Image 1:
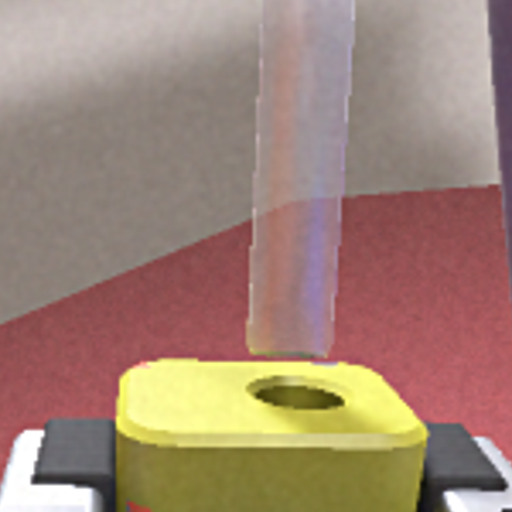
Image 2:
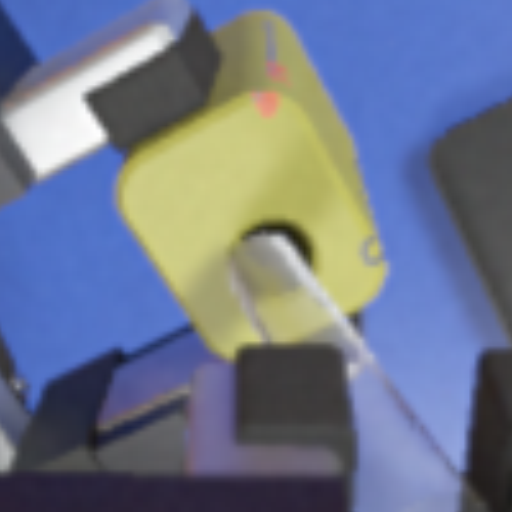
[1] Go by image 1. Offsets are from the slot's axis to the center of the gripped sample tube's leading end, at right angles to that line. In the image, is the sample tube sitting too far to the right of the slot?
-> No
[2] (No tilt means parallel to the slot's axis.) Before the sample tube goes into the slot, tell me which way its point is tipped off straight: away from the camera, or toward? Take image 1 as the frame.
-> Toward
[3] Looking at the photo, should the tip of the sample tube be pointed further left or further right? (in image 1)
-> It should be pointed further left.
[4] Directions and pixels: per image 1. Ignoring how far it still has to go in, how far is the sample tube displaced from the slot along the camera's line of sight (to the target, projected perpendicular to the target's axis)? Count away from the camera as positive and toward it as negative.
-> -1 mm
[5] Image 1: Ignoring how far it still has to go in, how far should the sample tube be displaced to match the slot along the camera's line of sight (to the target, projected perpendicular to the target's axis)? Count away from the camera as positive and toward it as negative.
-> +1 mm
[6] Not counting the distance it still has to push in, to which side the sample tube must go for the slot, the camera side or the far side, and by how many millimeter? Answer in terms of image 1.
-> To the far side, 1 mm.
